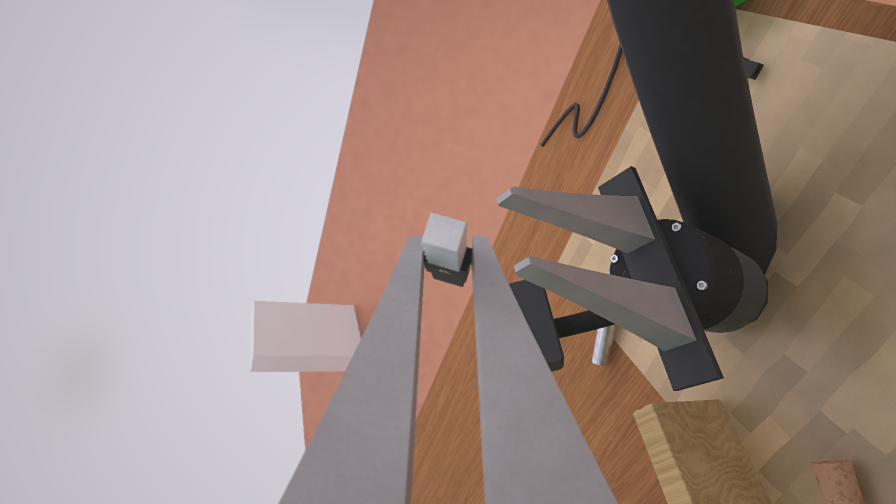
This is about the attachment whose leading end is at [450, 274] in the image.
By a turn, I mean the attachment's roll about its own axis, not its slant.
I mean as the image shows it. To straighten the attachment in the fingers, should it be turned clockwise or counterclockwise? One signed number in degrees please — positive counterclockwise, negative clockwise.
17
